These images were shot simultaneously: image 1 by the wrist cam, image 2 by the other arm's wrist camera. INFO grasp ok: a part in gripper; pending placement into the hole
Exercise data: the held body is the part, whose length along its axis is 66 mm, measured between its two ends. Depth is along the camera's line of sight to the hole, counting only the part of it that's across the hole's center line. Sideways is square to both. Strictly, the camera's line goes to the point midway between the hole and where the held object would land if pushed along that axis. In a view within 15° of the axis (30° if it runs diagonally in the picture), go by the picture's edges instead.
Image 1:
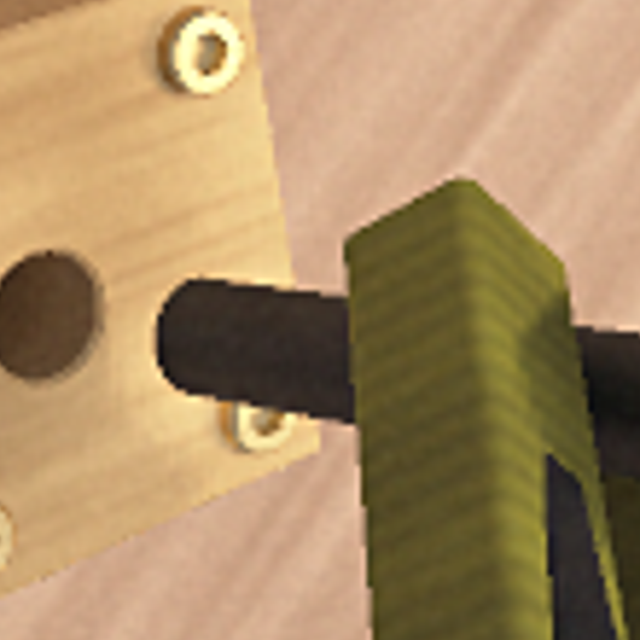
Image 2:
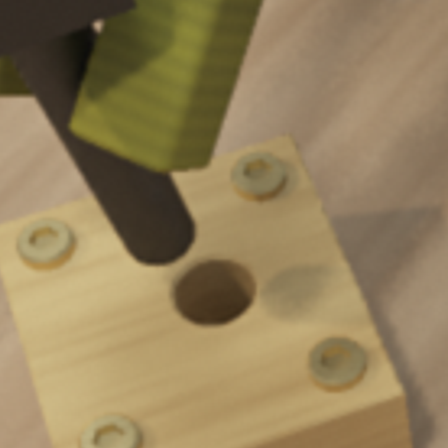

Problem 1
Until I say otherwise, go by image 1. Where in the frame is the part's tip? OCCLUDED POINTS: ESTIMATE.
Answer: (194, 335)

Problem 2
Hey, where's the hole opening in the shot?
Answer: (45, 317)

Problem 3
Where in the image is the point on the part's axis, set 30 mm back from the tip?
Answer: (544, 390)

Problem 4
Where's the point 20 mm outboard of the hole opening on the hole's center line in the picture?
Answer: (215, 390)

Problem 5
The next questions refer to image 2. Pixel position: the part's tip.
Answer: (161, 236)

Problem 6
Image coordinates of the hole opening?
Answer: (214, 290)

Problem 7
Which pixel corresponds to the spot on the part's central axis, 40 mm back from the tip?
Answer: (35, 9)

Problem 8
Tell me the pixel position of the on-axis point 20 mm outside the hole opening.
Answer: (183, 178)

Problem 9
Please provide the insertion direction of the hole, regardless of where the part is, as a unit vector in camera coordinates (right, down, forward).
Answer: [-0.03, 0.57, 0.82]

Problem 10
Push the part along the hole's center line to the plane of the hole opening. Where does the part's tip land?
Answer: (182, 304)

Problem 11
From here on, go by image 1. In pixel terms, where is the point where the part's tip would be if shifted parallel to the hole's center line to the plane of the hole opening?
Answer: (90, 293)

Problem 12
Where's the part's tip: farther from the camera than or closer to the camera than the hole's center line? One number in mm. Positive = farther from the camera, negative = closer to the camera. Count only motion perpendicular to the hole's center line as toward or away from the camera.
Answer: 2.7

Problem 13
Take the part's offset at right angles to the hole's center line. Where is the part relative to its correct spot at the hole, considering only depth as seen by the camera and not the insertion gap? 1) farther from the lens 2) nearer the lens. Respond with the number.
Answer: 1

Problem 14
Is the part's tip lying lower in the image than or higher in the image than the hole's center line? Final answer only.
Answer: Higher

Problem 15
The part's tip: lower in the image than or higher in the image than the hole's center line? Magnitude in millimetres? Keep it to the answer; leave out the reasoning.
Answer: Higher, 2.6 mm

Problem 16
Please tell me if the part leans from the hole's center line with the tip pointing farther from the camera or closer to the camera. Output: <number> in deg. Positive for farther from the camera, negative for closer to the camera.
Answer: -2

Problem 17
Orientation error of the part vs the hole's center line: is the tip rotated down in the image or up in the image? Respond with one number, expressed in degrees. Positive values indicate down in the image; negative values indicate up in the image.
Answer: 8

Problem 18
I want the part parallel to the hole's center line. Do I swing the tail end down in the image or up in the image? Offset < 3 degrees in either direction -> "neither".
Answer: Down
